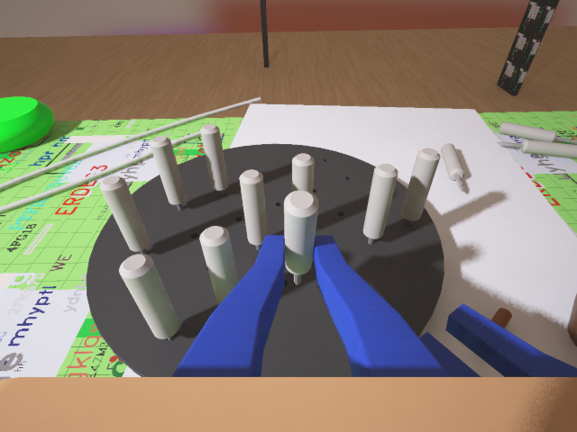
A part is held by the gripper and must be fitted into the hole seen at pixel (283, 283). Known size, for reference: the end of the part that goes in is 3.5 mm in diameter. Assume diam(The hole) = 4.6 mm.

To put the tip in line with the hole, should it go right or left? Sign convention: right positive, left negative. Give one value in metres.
-0.007

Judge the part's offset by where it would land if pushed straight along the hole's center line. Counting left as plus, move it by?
7 mm

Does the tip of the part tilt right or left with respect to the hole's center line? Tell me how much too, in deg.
Left, 1°

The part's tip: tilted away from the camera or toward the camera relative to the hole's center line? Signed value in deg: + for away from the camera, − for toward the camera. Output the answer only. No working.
13

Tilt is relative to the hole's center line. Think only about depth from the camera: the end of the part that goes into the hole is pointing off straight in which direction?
Away from the camera

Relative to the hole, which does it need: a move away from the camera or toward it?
away
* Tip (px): [297, 285]
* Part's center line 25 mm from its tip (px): [298, 261]
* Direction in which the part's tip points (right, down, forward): [0.00, 0.59, 0.81]
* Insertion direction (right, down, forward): [0.02, 0.75, 0.66]
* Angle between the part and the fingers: 55°
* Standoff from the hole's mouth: 0.009 m
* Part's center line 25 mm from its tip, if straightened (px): [297, 251]
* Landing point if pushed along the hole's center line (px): [297, 296]
